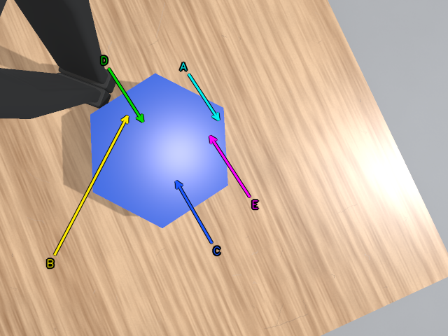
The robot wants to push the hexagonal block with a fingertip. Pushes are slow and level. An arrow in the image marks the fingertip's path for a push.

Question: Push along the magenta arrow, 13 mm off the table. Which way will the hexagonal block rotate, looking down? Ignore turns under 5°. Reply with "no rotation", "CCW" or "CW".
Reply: CCW
